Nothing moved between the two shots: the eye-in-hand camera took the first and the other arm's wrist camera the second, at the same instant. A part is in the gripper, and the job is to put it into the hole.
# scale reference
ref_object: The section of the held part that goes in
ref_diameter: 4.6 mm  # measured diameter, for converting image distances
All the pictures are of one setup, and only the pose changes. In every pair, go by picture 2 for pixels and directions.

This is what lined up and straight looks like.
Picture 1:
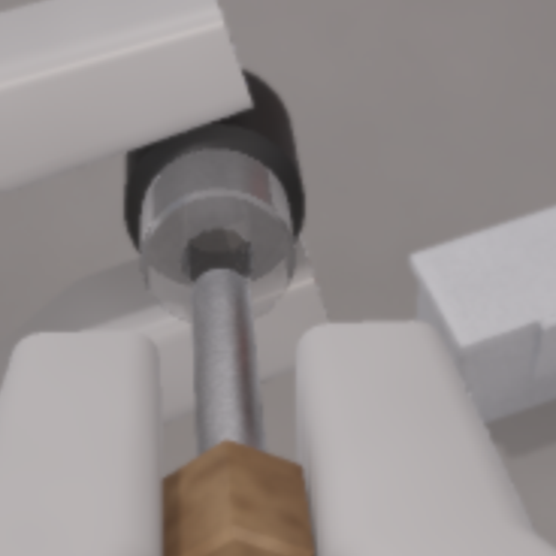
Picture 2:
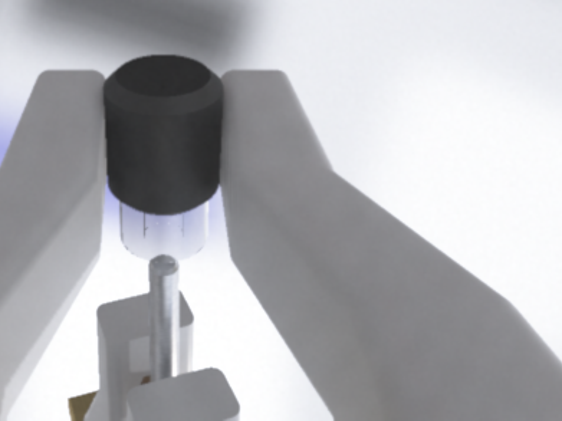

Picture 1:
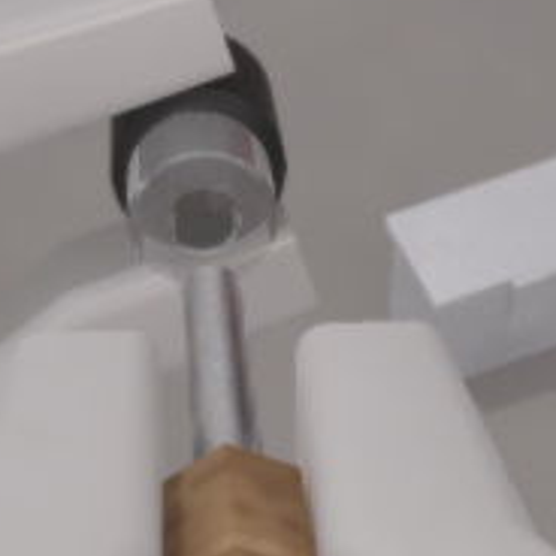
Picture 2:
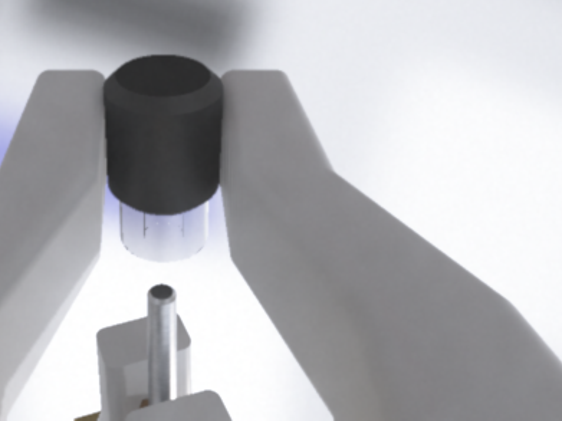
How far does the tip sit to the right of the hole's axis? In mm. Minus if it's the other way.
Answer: -0.3
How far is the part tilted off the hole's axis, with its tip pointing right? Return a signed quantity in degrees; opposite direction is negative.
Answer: 0.0
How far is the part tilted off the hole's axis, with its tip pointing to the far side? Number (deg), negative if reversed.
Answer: 0.0
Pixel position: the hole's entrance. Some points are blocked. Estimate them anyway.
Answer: (163, 235)

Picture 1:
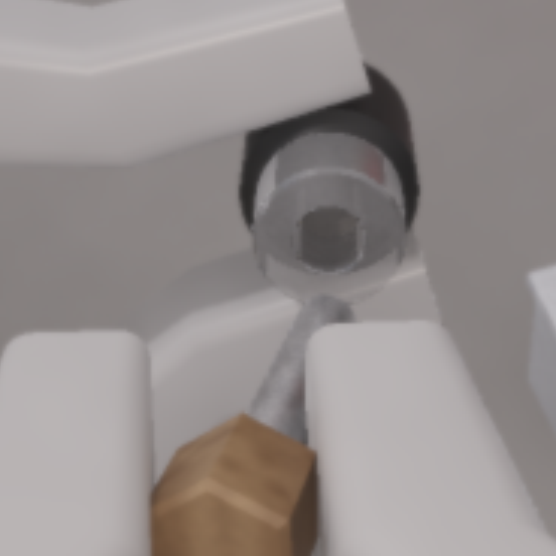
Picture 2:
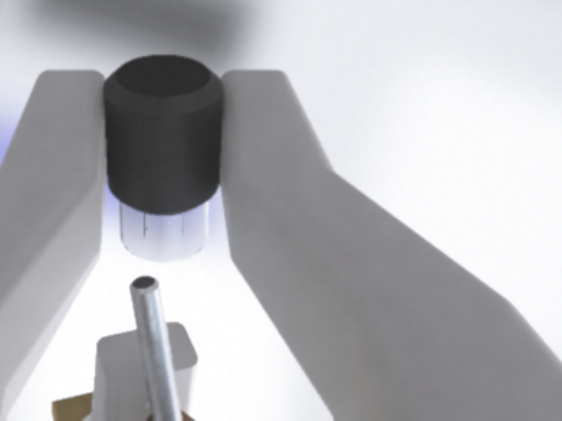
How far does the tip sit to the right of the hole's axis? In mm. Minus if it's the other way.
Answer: -3.0
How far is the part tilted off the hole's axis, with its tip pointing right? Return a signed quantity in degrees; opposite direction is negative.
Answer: -7.7
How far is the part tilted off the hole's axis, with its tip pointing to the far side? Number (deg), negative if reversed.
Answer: +8.3
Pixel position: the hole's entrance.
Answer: (163, 235)
